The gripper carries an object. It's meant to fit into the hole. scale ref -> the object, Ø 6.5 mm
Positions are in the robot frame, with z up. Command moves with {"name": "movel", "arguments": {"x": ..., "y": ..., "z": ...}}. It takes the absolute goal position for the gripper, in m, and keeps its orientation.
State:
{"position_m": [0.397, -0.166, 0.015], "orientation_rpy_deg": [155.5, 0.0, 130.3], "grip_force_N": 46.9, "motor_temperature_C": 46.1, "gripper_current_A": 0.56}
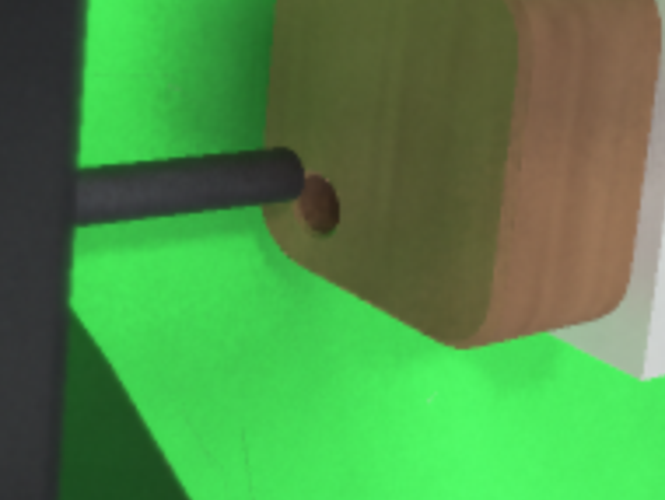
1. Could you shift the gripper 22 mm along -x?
{"name": "movel", "arguments": {"x": 0.375, "y": -0.166, "z": 0.015}}
